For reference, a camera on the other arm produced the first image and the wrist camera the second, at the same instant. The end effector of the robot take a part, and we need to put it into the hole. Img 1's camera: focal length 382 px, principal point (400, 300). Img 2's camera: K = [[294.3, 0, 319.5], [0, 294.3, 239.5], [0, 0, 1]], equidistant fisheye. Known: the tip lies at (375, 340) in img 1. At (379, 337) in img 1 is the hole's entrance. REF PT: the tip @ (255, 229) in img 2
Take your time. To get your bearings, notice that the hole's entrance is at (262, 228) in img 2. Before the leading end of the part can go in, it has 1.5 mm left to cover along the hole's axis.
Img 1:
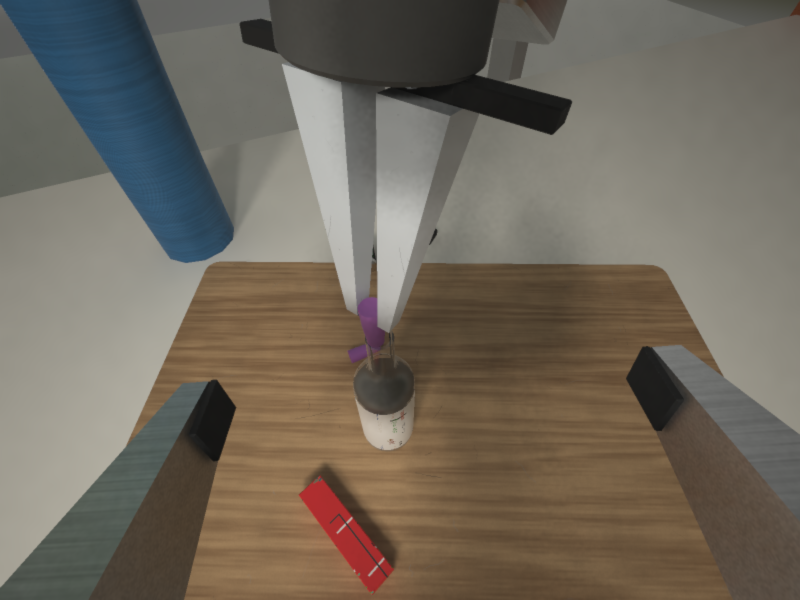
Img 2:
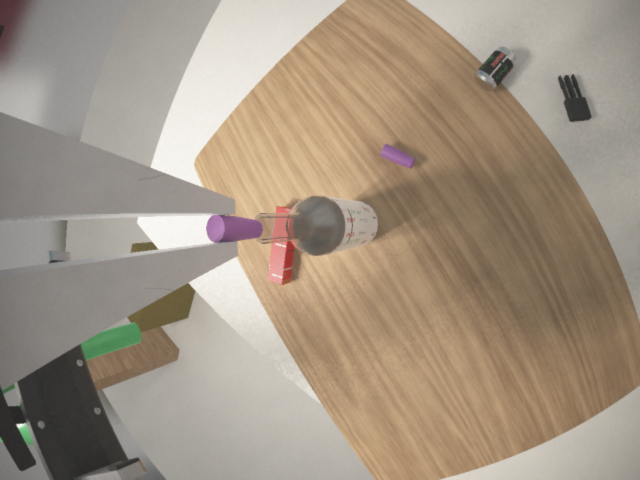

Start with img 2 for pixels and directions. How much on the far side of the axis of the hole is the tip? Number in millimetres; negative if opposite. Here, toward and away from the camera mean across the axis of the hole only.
3.2
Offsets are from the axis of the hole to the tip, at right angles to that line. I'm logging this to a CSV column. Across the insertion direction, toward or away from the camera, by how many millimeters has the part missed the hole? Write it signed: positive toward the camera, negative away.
-3.2
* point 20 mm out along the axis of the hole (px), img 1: (377, 315)
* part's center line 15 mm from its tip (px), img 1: (373, 323)
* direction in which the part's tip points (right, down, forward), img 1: [0.04, 0.64, 0.77]
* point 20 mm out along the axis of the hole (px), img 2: (234, 230)
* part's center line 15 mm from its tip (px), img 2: (234, 228)
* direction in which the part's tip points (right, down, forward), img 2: [0.47, -0.02, 0.88]
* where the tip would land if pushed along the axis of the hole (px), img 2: (257, 228)
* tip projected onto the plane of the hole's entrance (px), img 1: (376, 341)
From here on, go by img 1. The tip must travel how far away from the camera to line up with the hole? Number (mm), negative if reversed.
2.5
